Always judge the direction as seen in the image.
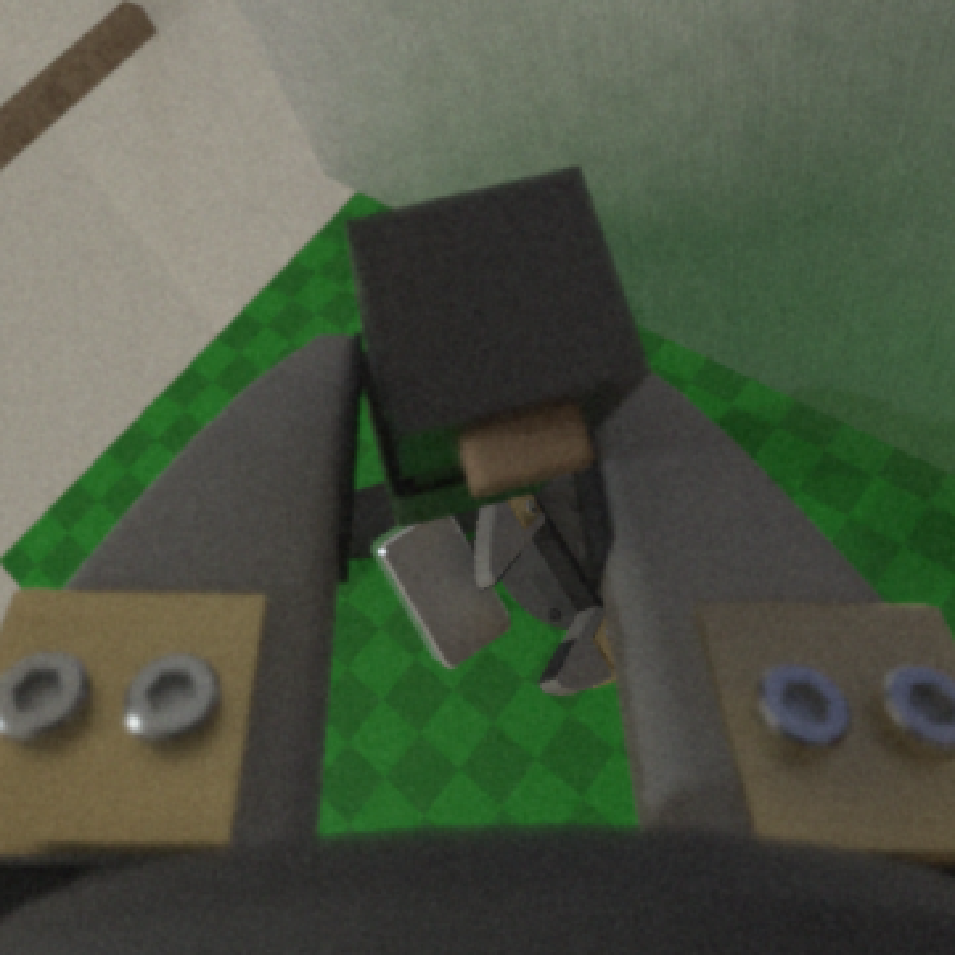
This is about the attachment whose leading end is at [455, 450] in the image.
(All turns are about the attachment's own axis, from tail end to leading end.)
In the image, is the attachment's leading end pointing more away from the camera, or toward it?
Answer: Away

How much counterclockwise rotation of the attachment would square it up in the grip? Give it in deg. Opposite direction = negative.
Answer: -16
